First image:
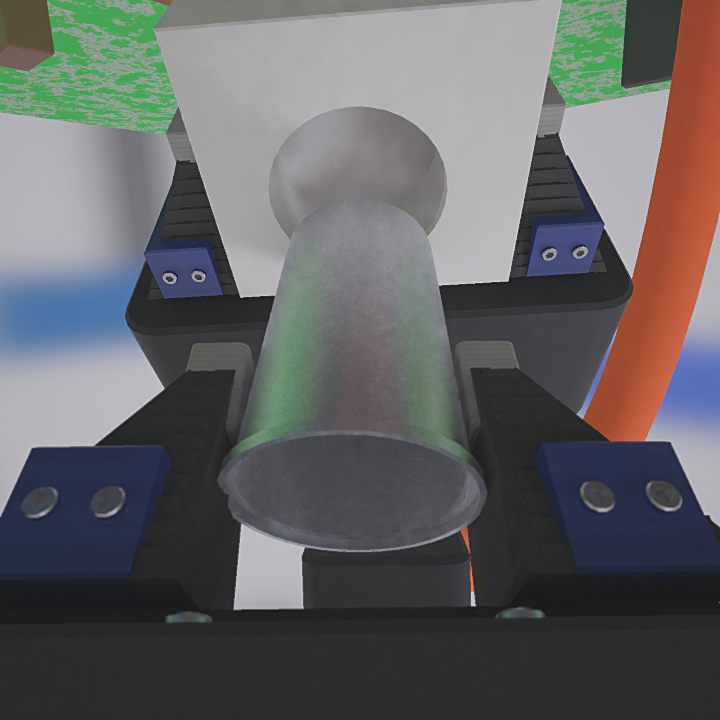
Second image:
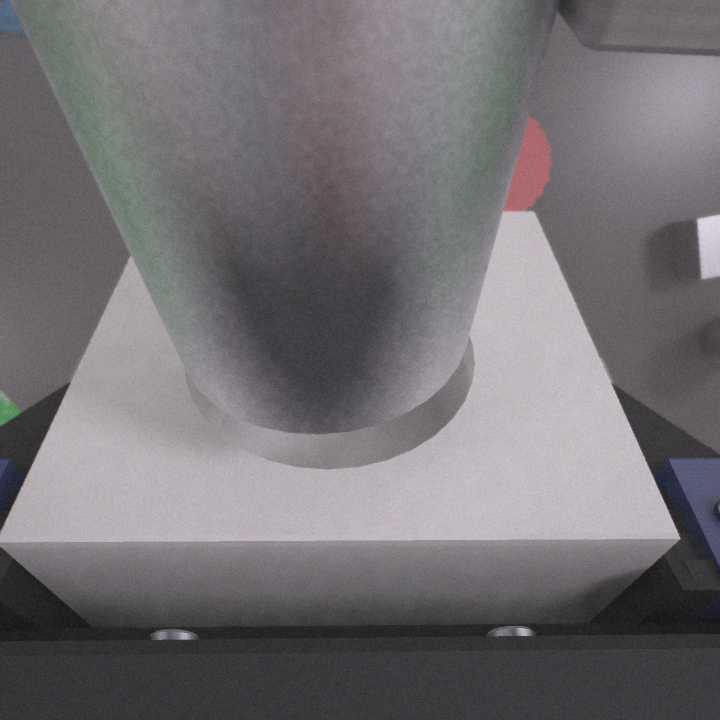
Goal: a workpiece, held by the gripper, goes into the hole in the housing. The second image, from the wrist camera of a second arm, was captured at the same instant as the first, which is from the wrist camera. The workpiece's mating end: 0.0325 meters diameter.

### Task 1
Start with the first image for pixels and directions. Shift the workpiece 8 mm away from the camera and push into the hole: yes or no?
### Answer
No. That move goes the wrong way. Tilt the workpiece's rear end 2.1° right, pivoting on its tip. Move the workpiece 8 mm towards the camera. Then guide it straight in.
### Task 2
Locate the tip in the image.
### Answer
(359, 262)
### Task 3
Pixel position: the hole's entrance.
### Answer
(358, 196)
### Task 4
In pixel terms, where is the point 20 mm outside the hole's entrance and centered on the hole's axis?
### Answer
(359, 250)
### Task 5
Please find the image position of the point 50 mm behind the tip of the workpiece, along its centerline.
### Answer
(353, 457)
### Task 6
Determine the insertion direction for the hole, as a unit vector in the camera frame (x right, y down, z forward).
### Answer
[-0.01, -0.76, 0.65]
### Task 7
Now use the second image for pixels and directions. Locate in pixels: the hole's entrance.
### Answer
(331, 344)
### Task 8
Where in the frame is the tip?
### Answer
(324, 315)
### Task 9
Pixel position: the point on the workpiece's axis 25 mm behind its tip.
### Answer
(304, 81)
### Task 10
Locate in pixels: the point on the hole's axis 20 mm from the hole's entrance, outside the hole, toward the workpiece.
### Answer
(328, 222)
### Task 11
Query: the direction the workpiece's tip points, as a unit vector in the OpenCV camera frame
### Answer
[0.01, 0.68, 0.74]
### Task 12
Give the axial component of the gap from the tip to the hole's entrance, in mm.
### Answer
13 mm
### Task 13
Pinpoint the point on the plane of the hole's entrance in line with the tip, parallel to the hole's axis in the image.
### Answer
(327, 389)
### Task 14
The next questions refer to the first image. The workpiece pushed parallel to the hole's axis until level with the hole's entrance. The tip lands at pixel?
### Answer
(359, 227)
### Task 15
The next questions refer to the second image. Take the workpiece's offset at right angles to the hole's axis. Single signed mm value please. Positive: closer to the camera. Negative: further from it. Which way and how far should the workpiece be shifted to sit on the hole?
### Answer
-8
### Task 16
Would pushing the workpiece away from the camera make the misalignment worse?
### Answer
No
